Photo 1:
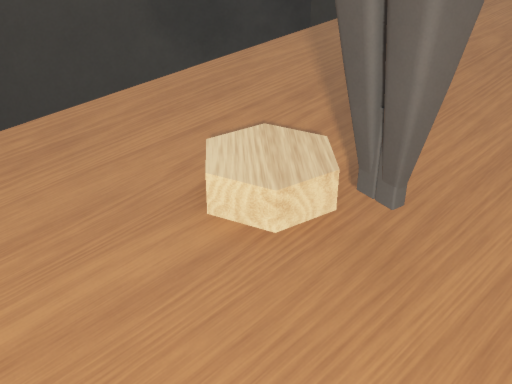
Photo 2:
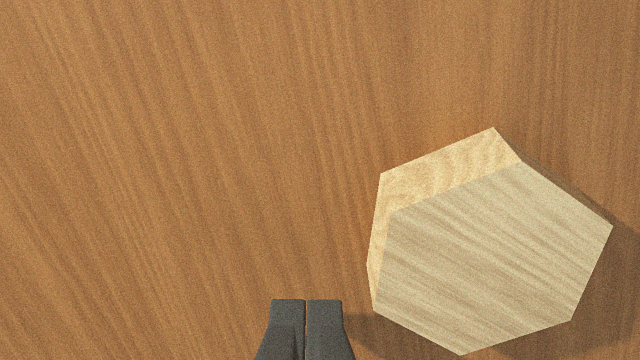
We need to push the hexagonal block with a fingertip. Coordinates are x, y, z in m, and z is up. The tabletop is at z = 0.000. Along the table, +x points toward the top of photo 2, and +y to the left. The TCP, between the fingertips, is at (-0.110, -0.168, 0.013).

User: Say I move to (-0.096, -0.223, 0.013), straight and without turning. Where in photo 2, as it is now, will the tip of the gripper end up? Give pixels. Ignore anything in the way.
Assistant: (502, 268)

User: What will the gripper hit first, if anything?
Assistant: The hexagonal block
